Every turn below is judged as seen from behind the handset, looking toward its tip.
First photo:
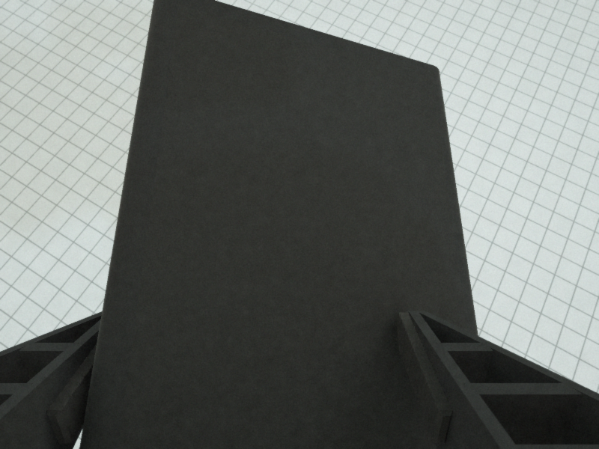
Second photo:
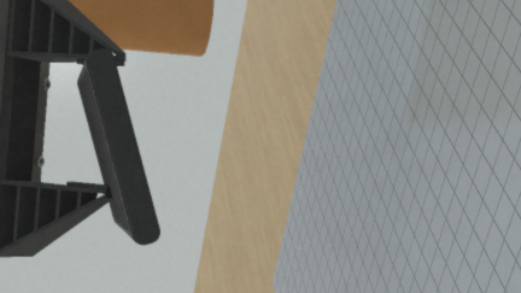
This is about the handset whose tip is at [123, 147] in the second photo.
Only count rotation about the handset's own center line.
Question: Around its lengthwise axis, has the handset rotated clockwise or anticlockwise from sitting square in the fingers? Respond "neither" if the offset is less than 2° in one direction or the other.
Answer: clockwise
